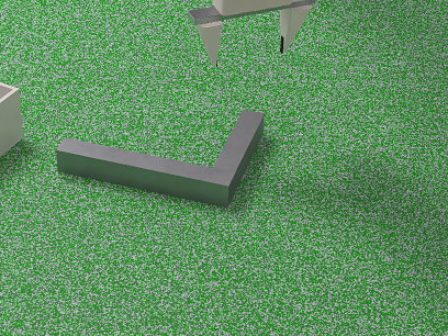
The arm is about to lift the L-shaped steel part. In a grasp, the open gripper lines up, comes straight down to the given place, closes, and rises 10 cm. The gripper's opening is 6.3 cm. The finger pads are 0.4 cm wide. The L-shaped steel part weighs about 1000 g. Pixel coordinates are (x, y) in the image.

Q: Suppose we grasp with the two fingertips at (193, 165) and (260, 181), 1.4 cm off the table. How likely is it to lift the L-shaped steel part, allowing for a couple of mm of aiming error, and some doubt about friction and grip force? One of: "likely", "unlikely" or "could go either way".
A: could go either way
